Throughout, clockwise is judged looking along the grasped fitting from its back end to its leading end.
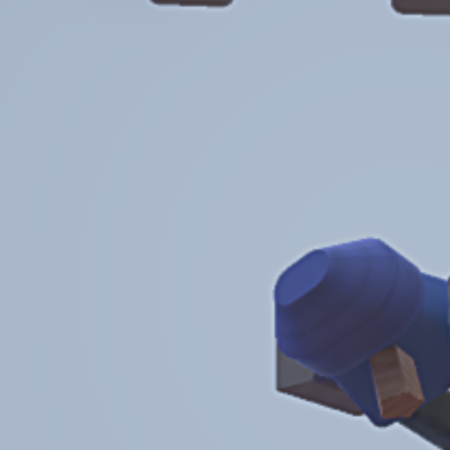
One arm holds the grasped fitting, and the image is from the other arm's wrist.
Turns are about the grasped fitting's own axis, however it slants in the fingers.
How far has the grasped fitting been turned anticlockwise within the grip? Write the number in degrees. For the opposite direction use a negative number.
-19.3

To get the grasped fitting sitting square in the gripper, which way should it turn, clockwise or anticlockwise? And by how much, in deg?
Anticlockwise, 19.3 degrees

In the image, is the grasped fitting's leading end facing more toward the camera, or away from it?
Toward
